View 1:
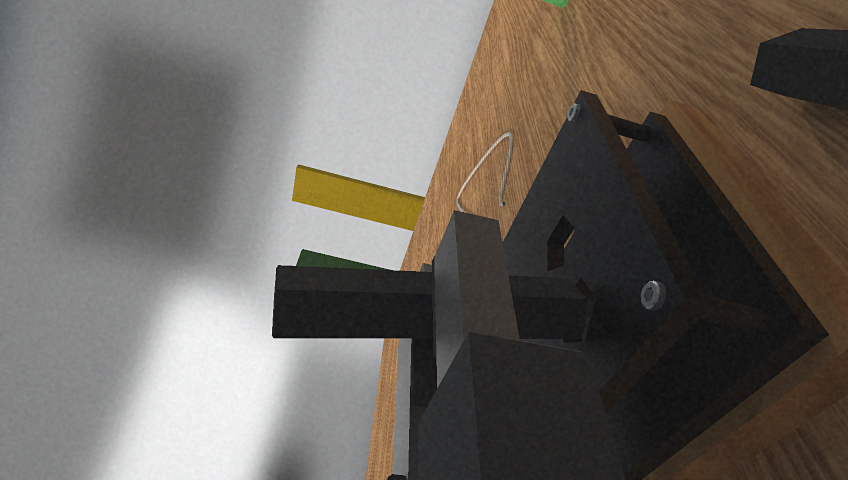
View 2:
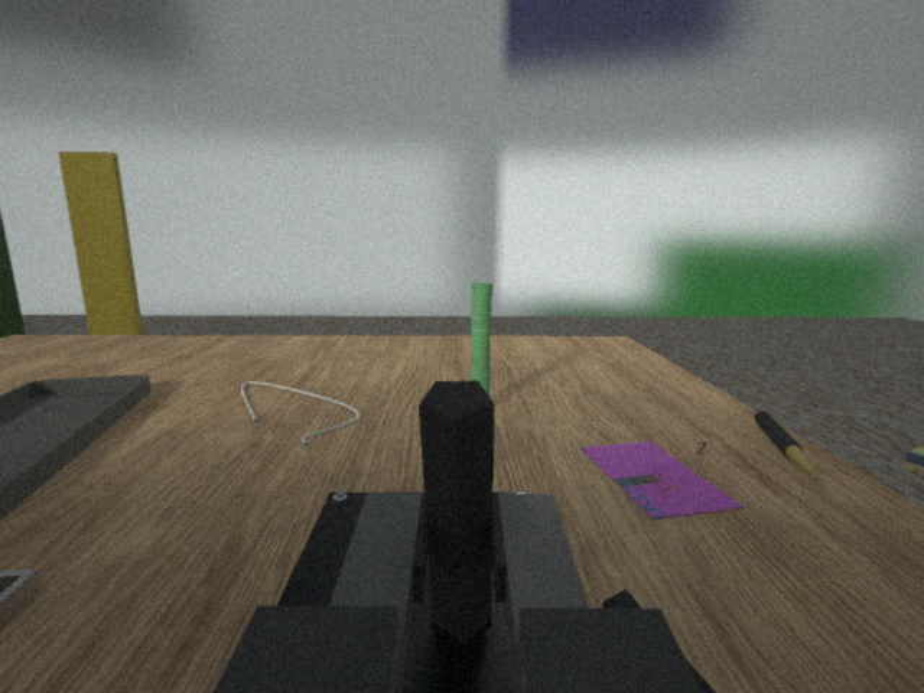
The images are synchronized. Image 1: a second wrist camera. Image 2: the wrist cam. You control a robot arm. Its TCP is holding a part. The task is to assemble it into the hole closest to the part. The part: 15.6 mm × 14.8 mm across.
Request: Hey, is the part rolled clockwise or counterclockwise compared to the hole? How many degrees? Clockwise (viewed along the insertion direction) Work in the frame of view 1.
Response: clockwise, 1°
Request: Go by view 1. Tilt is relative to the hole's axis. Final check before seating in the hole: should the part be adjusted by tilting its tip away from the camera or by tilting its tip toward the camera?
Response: It should be adjusted by tilting its tip 9° toward the camera.
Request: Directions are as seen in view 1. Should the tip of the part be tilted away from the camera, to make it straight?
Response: No
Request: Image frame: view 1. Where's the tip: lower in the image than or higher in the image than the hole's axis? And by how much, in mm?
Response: 0.0 mm
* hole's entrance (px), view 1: [576, 312]
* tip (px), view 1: [570, 311]
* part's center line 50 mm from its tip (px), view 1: [369, 306]
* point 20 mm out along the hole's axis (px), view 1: [500, 294]
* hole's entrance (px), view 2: [461, 618]
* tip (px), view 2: [462, 613]
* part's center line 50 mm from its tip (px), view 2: [458, 470]
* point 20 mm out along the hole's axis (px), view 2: [461, 554]
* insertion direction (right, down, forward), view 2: [-0.01, 0.97, 0.23]
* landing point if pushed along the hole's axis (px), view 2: [461, 619]
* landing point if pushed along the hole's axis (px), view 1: [577, 312]
